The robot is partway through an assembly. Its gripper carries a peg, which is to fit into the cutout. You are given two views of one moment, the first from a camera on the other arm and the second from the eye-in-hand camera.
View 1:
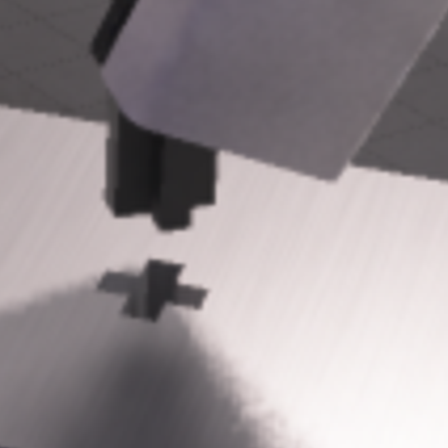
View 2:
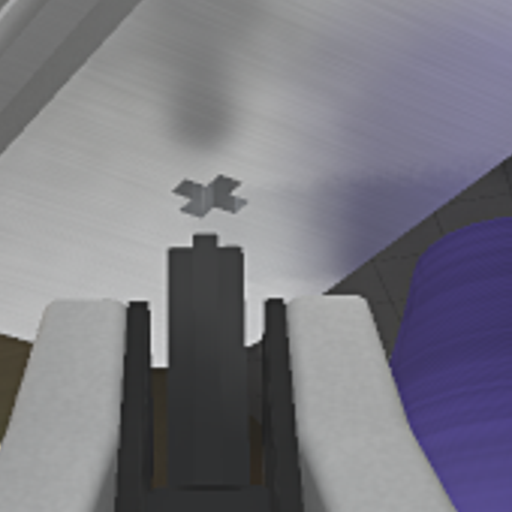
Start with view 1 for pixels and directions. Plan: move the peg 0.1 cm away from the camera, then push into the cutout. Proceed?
No. That move goes the wrong way. Twist the peg 33° clockwise, as seen from its back end. Shift the peg 0.1 cm towards the camera. Then guide it straight in.
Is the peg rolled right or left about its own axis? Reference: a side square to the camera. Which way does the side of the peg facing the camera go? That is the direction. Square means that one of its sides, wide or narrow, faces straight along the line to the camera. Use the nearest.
right
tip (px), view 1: (159, 206)
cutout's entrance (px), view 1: (152, 289)
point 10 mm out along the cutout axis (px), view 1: (158, 183)
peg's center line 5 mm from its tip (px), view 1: (162, 152)
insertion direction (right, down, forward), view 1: [0.00, 0.78, 0.63]
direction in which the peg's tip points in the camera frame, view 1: [-0.01, 0.78, 0.63]
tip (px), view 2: (205, 250)
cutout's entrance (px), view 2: (210, 196)
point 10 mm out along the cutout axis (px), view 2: (211, 272)
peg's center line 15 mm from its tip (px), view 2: (207, 373)
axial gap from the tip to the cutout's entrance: 0.7 cm
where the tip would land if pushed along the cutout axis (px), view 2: (204, 195)
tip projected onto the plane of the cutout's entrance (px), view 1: (154, 284)
